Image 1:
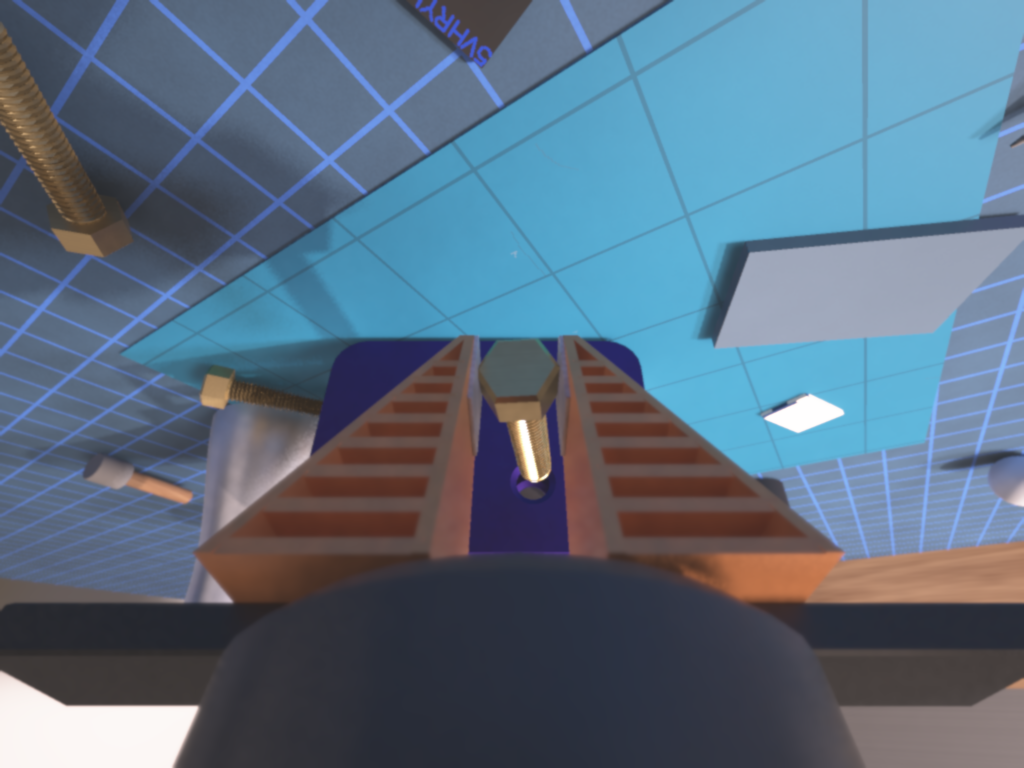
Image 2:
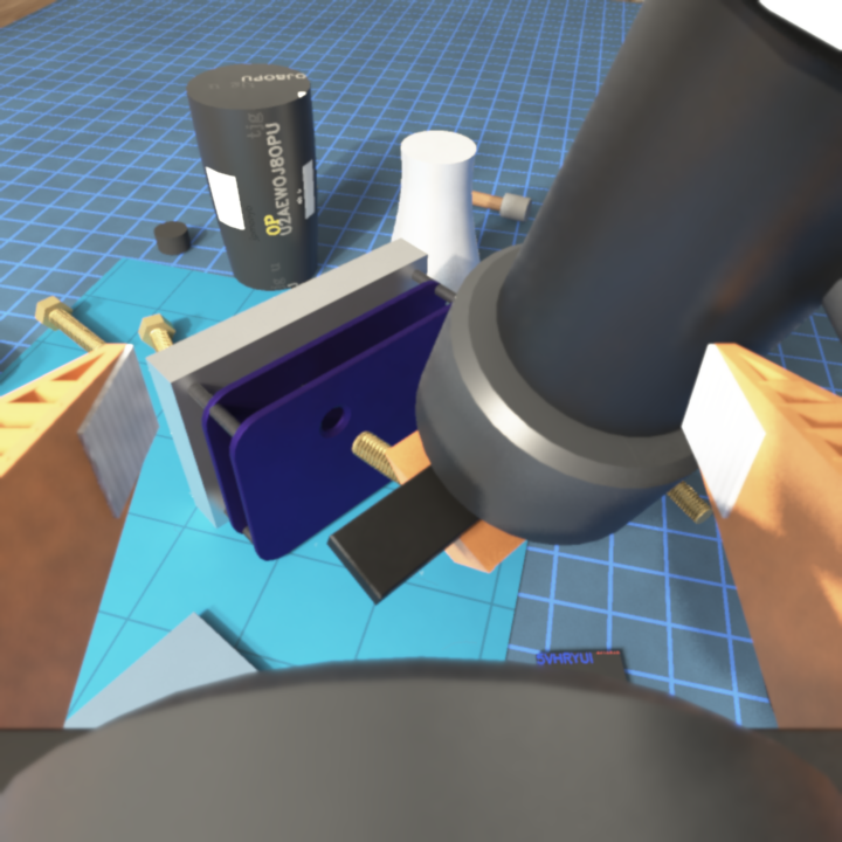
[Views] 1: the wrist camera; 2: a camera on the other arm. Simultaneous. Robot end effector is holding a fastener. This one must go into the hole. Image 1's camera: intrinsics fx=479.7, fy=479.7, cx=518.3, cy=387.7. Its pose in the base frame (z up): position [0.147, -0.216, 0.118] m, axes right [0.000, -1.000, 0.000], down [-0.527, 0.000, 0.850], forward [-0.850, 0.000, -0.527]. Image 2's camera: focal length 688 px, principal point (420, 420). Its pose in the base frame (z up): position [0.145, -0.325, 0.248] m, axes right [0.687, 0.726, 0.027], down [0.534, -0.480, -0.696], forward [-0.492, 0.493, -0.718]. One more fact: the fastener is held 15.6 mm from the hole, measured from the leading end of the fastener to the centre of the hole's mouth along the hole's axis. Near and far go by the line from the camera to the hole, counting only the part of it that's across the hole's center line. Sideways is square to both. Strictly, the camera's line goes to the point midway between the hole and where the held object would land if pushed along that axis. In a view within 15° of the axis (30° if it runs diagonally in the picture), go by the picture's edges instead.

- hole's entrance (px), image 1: (533, 481)
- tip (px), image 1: (534, 466)
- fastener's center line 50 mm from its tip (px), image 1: (518, 379)
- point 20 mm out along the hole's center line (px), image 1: (534, 457)
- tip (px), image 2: (361, 442)
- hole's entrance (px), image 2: (335, 421)
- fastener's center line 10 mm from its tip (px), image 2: (381, 456)
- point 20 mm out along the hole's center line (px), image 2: (369, 451)
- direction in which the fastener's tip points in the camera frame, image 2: [-0.76, -0.47, 0.45]
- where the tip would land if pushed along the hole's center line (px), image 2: (334, 419)
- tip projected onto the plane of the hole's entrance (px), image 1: (533, 484)
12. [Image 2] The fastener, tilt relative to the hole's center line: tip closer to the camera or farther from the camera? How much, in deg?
closer, 2°
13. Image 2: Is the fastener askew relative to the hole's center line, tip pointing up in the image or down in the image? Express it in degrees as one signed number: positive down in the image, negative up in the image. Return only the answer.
+5
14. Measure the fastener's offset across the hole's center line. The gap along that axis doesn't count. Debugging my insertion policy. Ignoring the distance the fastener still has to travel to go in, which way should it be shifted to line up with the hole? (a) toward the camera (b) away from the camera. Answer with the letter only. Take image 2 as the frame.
b
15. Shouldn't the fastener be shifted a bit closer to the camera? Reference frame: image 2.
No
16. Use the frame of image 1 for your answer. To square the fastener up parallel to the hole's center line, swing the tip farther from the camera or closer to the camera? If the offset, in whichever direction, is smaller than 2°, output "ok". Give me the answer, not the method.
ok
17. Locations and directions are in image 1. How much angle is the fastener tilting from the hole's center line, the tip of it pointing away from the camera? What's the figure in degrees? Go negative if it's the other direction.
+1
